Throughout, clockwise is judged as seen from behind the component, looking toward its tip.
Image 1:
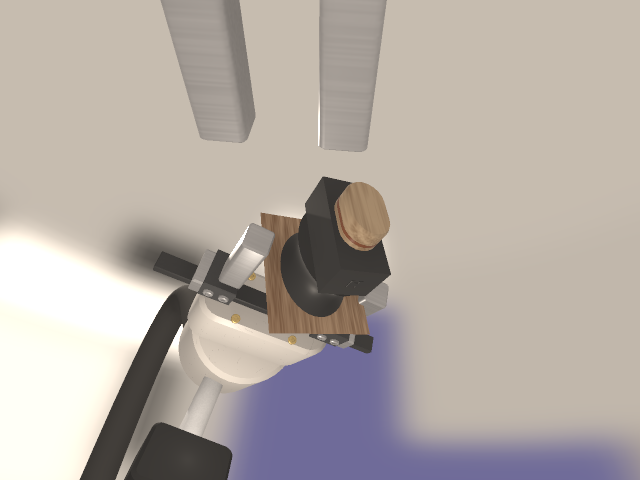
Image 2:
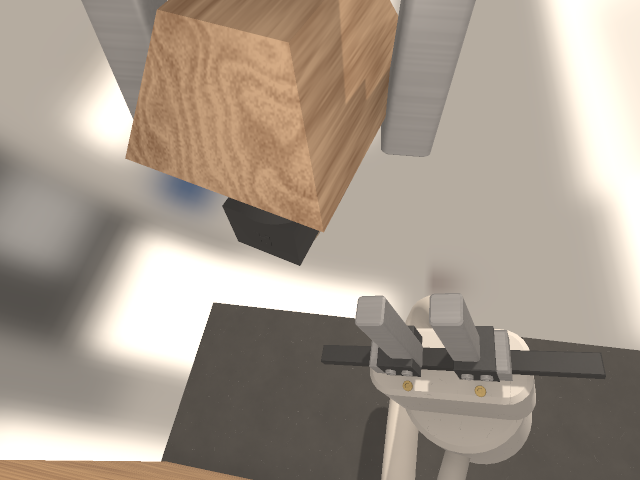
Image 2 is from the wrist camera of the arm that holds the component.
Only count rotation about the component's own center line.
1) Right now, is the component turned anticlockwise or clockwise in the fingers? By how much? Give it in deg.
clockwise, 19 degrees
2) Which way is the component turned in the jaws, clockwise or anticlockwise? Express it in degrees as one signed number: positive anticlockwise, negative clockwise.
-19
